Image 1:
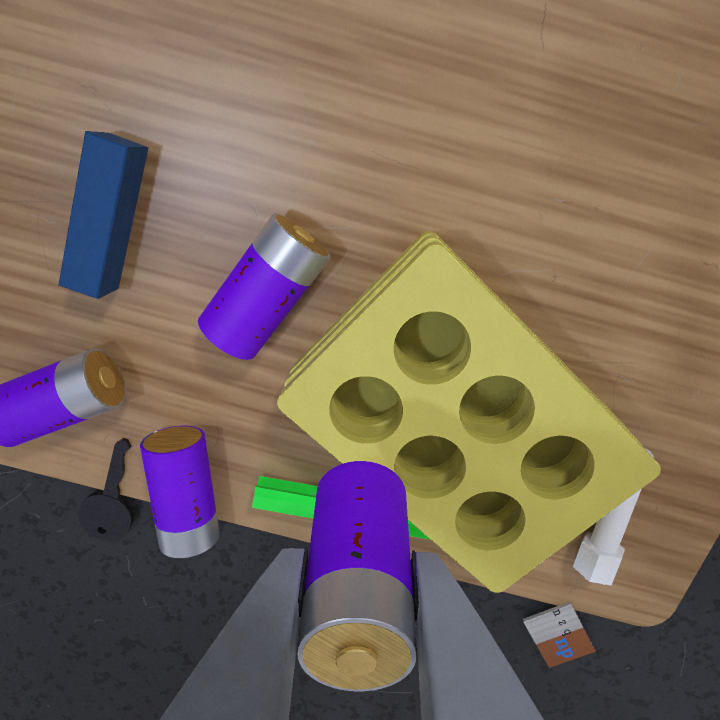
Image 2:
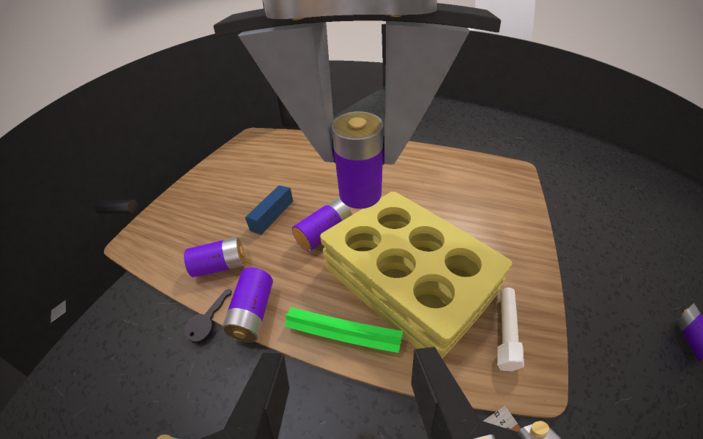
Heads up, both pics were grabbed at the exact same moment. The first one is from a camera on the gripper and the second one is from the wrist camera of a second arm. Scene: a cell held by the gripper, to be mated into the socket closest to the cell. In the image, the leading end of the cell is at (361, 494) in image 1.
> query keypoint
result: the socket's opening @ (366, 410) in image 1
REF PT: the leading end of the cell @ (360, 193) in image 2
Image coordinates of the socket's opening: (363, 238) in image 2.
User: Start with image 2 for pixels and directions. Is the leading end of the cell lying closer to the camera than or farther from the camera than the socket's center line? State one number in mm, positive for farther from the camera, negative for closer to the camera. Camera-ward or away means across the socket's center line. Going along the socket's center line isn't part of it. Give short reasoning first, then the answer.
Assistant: Image 2: leading end at (360, 193), socket at (363, 238)
Image 1: leading end at (361, 494), socket at (366, 410)
Let g be the gap along the axis, d the offset away from image 2's camera, and s the offset to the right in image 2
s ≈ -0.3 mm
In image 2 it looks 27.4 mm out along the axis: 0.72 g + 0.7 d = 27.4
In image 1 it looks 24.3 mm out along the axis: 0.42 g - 0.89 d - 0.16 s = 24.3
Solving: g = 44.2 mm, d = -6.4 mm
=> -6.4

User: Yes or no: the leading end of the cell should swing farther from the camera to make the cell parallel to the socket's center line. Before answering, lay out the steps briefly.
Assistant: If it were straight, the cell would be seen about 54° from end-on
It's seen about 44° from end-on
Its tail end leans 54 - 44 = 10° closer to the camera, so its leading end points farther from the camera
=> No
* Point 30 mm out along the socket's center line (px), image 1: (362, 451)
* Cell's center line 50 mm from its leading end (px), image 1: (356, 658)
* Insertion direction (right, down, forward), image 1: [0.05, -0.34, 0.94]
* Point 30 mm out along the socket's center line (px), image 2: (361, 205)
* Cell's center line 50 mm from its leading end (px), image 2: (357, 124)
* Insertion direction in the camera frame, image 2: [0.06, 0.76, 0.65]
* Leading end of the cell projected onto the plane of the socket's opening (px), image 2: (362, 244)
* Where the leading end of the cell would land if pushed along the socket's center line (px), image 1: (366, 426)
